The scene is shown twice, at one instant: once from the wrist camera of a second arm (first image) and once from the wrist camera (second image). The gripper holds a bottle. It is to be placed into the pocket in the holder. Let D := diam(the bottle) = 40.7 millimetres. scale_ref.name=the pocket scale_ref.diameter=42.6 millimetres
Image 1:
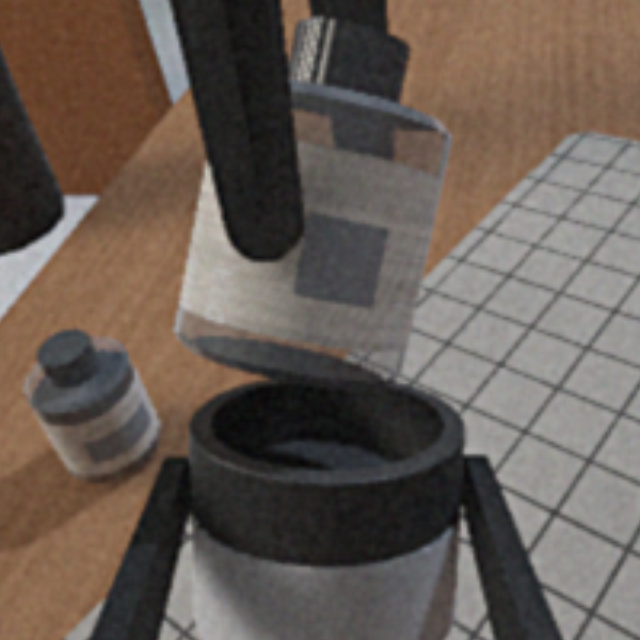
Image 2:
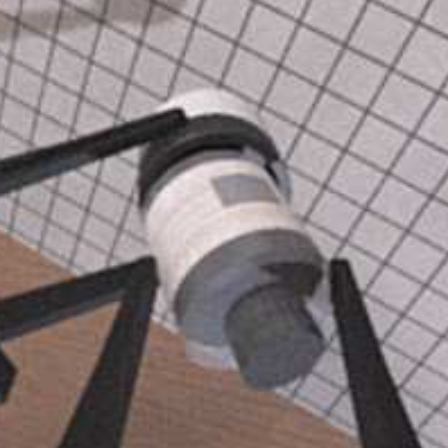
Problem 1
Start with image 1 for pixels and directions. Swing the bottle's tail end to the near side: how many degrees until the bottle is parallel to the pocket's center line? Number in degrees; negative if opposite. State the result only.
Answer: 8
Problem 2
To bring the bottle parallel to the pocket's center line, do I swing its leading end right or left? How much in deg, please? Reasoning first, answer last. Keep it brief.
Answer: Leading end at [287, 360]
50 mm back along its center line: [344, 81]
If it were straight, that would be at [287, 70]
The difference has a component of 57.4 px right
At about 5.93 px/mm, that's 57.4 / 5.93 = 9.7 mm
Its tail end leans asin(9.7 / 50) = 11° that way, so its leading end points left
So: 11° right
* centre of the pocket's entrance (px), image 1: [328, 418]
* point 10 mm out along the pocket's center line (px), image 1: [328, 366]
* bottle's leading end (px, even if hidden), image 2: [207, 203]
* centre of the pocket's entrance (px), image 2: [216, 201]
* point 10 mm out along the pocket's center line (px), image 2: [220, 217]
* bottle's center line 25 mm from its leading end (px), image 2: [235, 260]
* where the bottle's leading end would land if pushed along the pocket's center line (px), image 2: [203, 184]
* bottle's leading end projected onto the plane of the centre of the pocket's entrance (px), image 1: [286, 421]
